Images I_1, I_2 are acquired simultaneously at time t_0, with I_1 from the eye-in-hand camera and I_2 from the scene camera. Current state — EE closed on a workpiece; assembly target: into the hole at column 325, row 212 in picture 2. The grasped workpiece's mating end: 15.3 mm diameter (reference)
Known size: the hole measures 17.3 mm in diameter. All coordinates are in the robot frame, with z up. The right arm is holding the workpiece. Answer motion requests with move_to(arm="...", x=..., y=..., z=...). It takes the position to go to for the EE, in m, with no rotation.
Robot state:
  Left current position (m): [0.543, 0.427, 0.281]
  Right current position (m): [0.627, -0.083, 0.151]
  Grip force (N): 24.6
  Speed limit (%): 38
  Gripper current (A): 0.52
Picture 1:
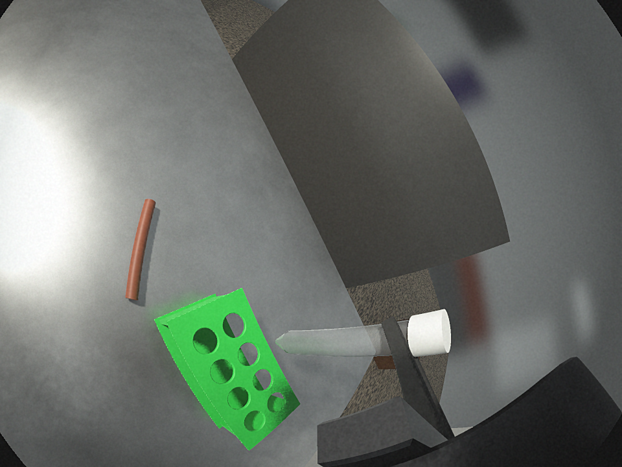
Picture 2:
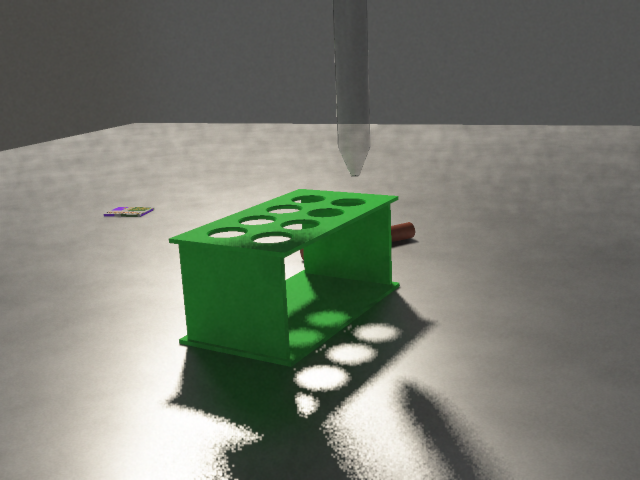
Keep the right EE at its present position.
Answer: move_to(arm="right", x=0.627, y=-0.083, z=0.151)
